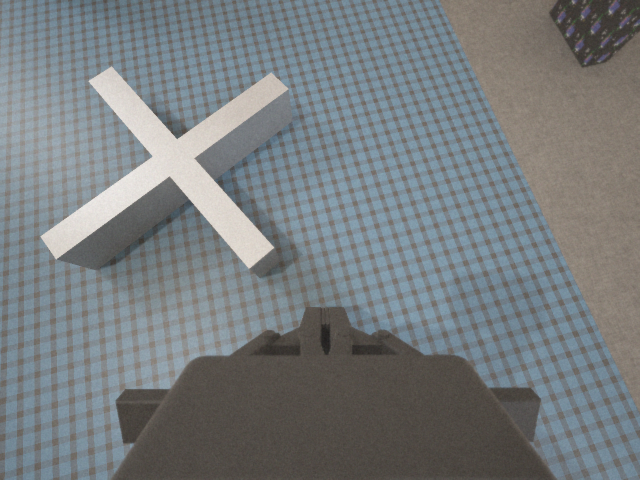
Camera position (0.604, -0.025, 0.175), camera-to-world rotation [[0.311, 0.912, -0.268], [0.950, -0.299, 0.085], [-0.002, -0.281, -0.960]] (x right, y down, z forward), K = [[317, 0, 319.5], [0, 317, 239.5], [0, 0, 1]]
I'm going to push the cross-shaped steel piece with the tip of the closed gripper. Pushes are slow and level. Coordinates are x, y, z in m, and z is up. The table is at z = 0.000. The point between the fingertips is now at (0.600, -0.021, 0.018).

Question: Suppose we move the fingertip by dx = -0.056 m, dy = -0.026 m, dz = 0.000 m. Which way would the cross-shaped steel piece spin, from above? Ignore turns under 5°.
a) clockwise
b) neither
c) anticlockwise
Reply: b

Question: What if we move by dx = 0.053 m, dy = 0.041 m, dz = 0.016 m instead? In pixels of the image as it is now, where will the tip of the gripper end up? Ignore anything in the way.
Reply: (464, 418)

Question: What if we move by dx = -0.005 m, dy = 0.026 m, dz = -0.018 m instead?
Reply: (367, 299)

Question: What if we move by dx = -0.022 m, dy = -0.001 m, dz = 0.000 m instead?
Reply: (309, 278)
